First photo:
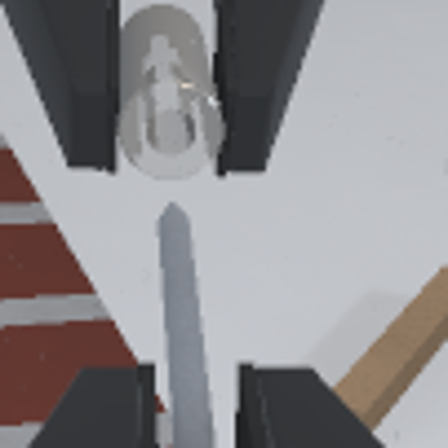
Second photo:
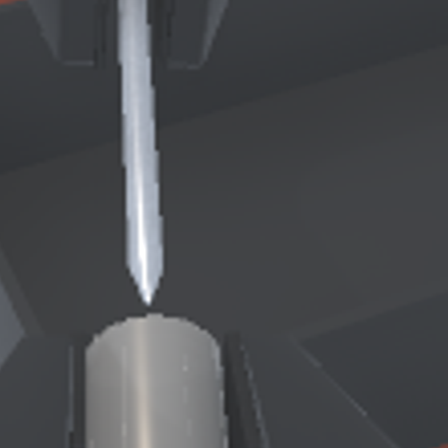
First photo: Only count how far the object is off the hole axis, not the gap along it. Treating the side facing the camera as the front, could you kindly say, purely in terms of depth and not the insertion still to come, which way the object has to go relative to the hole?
Toward the front
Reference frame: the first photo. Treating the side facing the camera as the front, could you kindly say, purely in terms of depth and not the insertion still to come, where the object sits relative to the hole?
Behind it
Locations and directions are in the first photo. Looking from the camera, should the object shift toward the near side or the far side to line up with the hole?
Near side
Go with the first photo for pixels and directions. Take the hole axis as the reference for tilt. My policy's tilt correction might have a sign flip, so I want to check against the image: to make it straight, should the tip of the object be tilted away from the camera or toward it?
The tip should be tilted away from the camera.
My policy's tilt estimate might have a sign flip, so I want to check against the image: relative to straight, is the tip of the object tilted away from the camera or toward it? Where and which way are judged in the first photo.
The tip is tilted toward the camera.
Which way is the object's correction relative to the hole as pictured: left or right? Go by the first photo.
Right
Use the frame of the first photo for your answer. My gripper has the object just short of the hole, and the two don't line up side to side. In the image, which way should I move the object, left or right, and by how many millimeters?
Right, 1 mm
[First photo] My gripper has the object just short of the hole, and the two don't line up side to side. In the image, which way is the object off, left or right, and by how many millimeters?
Left, 1 mm
